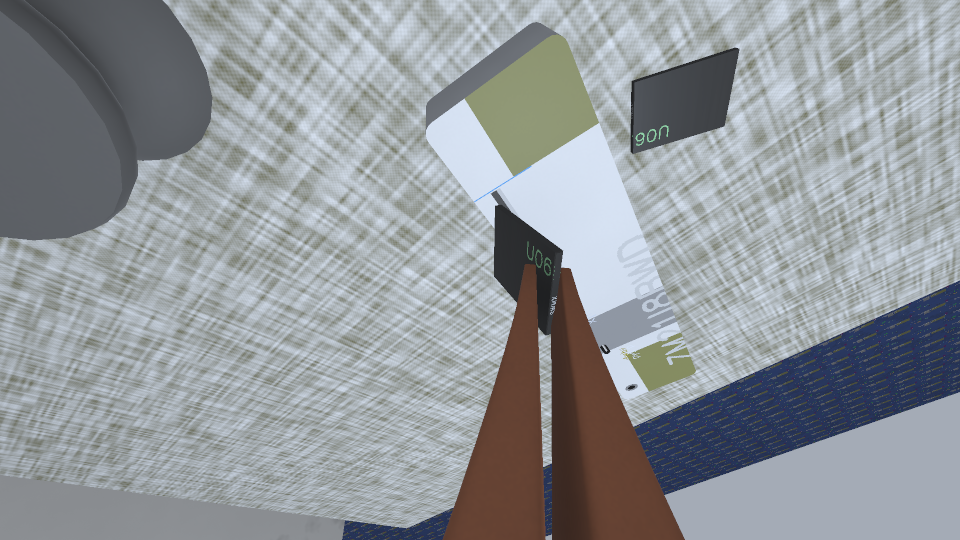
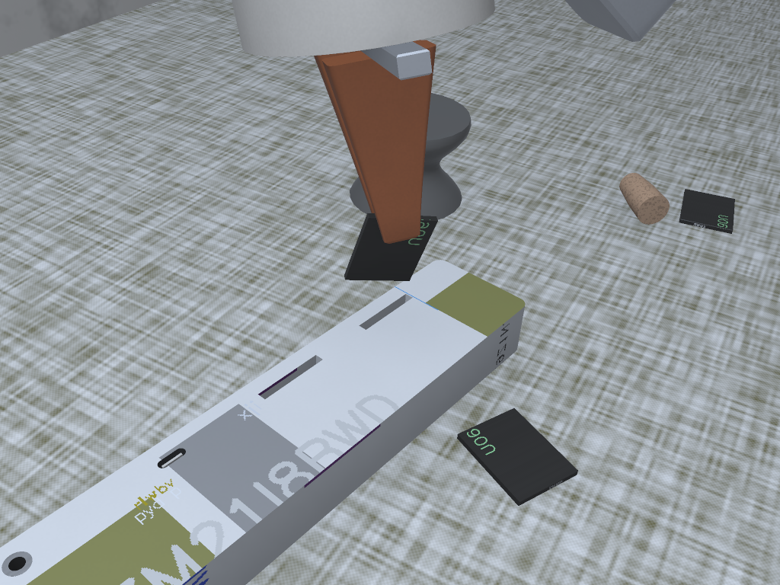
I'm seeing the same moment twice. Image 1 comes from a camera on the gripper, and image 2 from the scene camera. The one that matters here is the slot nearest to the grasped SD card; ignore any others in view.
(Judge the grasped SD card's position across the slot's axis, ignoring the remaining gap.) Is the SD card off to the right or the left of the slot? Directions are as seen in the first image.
It's off to the left.

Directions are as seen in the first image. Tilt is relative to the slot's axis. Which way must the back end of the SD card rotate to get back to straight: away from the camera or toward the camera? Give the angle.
Away from the camera, 5°

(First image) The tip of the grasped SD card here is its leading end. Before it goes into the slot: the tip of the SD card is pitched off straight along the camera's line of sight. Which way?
Away from the lens

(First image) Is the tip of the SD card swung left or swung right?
It's swung left.

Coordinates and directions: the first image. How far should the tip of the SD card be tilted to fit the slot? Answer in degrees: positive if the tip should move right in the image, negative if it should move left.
+19°

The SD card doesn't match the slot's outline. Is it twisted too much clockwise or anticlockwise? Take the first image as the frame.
clockwise
